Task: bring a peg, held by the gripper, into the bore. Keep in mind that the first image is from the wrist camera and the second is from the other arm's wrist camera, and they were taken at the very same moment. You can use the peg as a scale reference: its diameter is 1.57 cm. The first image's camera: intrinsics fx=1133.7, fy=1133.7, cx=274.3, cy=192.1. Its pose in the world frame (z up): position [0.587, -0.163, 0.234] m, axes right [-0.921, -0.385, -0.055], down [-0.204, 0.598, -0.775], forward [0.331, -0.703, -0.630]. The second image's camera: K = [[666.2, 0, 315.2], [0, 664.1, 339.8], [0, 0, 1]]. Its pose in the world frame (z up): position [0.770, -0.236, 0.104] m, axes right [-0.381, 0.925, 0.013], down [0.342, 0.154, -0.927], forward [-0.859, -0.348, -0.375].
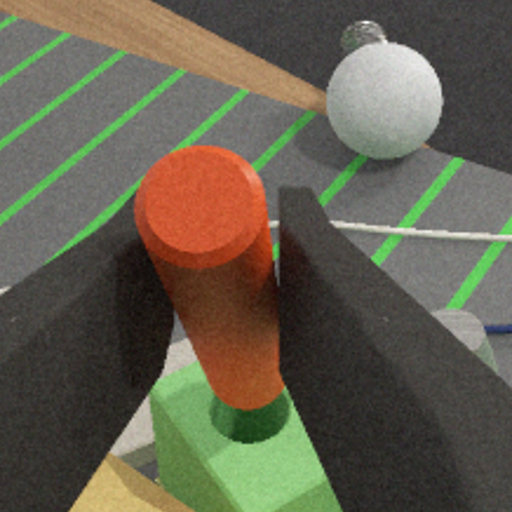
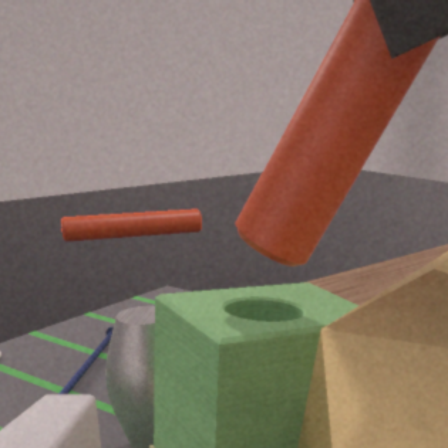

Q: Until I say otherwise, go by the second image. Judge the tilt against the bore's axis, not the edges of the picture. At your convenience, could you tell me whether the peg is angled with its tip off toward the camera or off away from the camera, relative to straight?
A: Away
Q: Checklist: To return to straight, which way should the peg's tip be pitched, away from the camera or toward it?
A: The tip should be pitched 4° toward the camera.
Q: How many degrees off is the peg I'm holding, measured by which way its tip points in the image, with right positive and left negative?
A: -25°
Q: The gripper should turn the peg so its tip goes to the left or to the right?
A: So the tip goes to the right.
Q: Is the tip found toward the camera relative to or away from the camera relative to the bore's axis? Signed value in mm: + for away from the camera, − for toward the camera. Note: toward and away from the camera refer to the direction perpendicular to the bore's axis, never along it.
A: 0.1
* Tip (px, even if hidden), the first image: (248, 370)
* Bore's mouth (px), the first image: (249, 408)
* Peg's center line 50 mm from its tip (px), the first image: (226, 295)
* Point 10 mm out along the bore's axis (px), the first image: (247, 377)
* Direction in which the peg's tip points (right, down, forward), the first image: [0.04, 0.37, 0.93]
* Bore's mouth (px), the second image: (264, 308)
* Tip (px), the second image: (268, 248)
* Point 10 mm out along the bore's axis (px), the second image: (267, 259)
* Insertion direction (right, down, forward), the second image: [-0.09, 0.94, 0.33]
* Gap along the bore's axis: 12.2 mm
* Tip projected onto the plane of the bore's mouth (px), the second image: (264, 308)
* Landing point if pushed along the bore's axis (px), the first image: (249, 408)
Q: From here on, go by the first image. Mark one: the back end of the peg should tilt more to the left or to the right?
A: right
